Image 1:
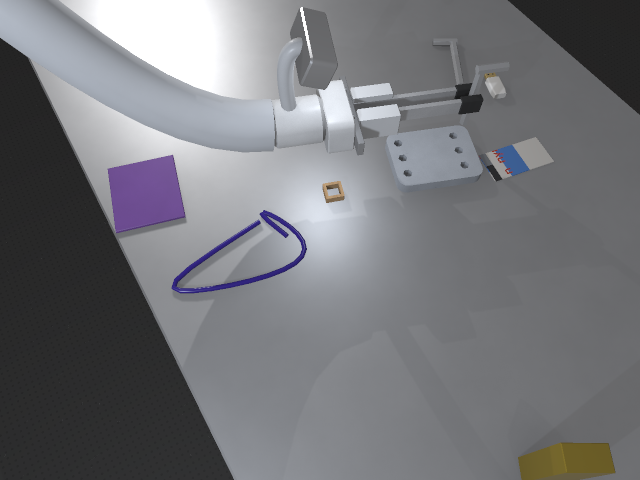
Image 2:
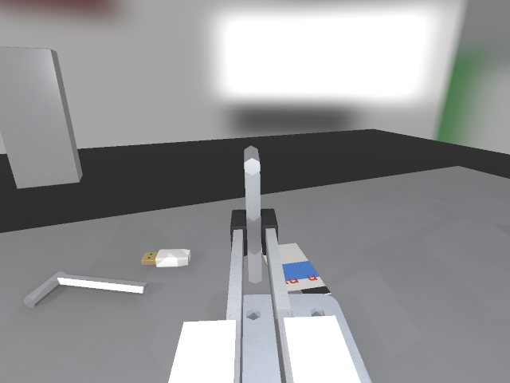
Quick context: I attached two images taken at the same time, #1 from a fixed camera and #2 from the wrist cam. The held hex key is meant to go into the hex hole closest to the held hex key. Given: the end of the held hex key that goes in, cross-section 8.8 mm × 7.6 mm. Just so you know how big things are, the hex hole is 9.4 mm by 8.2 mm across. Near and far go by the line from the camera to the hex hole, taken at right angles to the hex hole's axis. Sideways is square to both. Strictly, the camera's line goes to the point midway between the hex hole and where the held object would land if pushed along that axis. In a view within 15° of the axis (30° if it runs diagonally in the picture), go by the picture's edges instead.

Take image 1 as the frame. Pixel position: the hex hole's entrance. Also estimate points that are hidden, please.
(453,135)
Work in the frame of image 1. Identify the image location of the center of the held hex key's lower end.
(463,122)
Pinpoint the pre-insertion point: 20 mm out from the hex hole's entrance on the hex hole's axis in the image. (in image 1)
(458,123)
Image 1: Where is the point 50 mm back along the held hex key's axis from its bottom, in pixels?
(476,85)
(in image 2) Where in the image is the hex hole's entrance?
(253,314)
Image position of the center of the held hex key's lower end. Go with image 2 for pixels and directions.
(255,279)
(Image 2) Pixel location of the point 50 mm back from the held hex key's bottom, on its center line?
(253,200)
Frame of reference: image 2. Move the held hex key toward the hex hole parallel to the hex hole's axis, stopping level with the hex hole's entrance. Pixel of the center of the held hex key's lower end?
(255,308)
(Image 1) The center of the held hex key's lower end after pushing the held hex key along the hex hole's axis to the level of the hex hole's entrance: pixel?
(458,136)
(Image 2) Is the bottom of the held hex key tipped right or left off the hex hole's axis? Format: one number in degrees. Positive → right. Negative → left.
+2
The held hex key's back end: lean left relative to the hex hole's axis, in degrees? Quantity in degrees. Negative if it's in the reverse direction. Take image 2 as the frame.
+2
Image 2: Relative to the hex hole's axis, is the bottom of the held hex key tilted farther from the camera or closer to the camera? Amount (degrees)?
Farther, 1 deg
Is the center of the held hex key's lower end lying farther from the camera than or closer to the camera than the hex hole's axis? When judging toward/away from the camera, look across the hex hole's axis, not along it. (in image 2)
Farther
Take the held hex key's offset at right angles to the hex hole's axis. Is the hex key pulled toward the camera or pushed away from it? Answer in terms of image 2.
pushed
